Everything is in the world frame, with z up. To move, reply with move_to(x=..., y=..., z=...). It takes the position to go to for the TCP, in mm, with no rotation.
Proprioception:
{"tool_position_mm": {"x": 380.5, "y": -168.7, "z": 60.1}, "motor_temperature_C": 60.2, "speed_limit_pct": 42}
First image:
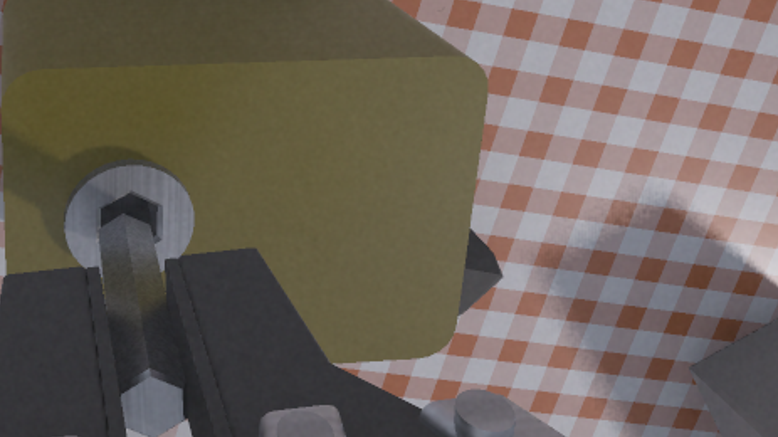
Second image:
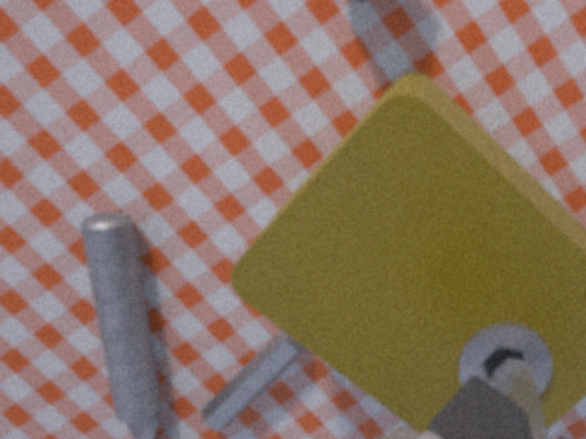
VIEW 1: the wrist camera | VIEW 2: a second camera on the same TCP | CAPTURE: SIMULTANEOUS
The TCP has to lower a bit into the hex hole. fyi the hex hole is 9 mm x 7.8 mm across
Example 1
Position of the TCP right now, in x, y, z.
{"x": 380.5, "y": -168.7, "z": 60.1}
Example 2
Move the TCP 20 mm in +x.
move_to(x=400.5, y=-168.7, z=60.1)
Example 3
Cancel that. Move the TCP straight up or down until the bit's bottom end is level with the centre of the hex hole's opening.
move_to(x=380.5, y=-168.7, z=58.3)
